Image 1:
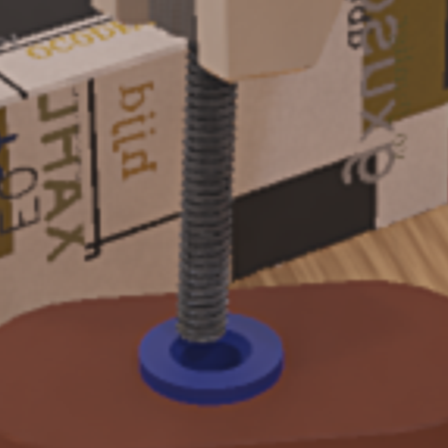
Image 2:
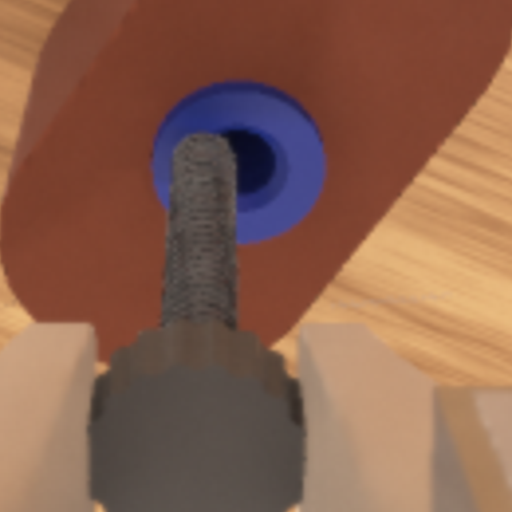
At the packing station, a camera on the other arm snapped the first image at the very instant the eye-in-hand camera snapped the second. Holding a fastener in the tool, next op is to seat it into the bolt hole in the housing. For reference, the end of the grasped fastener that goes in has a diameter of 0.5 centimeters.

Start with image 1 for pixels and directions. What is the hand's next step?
Swing the fastener's tail end 3° left and 4° closer to the camera, pivoting on its tip. Shift the fastener 0.9 mm right and 2.8 mm closer to the camera. Then push it straight in.
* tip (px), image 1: (201, 331)
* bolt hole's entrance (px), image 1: (211, 349)
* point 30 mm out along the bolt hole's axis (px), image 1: (206, 70)
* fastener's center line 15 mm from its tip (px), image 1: (207, 191)
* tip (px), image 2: (203, 159)
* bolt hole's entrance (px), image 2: (238, 169)
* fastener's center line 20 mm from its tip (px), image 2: (200, 294)
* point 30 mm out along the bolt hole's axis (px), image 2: (253, 433)
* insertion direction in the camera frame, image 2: [0.00, -0.34, 0.94]
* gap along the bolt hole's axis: 0.3 mm
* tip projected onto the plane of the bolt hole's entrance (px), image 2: (203, 157)
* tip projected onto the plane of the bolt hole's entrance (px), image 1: (201, 334)

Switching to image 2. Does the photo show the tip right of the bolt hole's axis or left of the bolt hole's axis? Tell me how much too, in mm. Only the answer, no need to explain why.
2.7 mm left

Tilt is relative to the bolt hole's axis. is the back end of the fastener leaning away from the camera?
no
